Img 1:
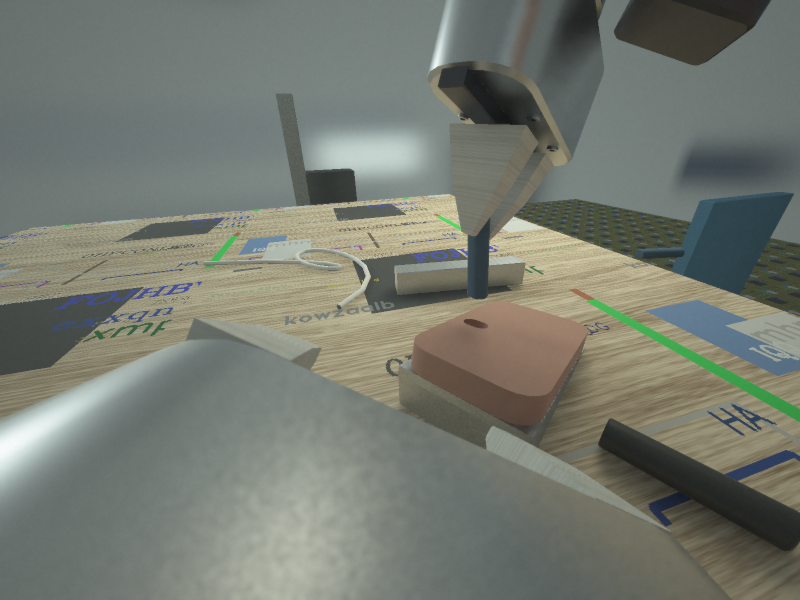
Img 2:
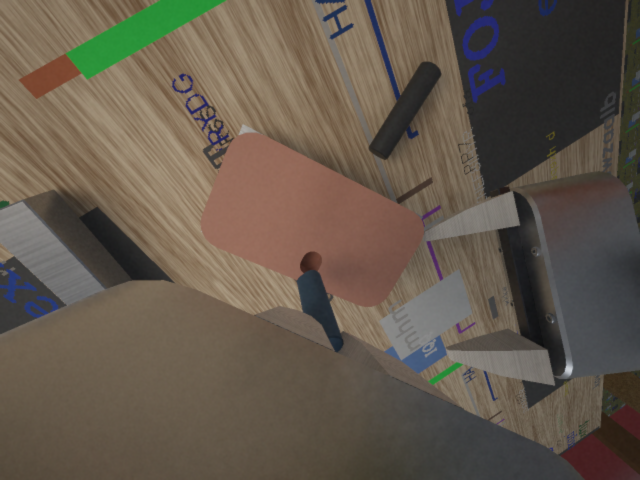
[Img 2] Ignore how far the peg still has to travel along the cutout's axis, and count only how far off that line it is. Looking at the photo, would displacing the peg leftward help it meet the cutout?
No
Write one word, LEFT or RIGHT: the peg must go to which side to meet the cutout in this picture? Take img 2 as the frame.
RIGHT
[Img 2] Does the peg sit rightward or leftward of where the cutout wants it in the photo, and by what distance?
Leftward, 2.1 mm
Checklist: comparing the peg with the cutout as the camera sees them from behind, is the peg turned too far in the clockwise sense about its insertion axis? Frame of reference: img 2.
Yes
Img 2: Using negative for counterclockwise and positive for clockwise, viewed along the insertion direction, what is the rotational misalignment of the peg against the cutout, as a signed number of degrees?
+29°
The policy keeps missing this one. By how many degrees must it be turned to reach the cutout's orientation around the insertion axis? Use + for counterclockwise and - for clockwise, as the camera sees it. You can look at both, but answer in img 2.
29°
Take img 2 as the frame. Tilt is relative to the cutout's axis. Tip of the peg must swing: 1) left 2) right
2
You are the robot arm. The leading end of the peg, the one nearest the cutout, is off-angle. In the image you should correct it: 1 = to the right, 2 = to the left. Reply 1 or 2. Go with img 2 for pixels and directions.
1
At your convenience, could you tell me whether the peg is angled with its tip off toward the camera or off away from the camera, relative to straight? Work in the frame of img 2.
Toward
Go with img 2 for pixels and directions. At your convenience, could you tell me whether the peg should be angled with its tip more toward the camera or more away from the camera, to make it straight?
Away
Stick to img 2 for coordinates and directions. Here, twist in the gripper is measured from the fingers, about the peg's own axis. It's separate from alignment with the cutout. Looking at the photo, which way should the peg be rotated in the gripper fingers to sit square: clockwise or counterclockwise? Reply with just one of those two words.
counterclockwise
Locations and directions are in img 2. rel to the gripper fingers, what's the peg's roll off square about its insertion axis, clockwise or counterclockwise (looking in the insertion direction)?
clockwise
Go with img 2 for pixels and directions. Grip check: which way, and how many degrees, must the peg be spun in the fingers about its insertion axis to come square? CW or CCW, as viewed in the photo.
CCW 30°
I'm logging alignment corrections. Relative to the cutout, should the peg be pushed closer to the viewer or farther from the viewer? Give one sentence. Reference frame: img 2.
It should be pushed closer to the viewer.
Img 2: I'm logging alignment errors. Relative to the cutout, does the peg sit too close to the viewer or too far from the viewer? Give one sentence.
It sits too far from the viewer.
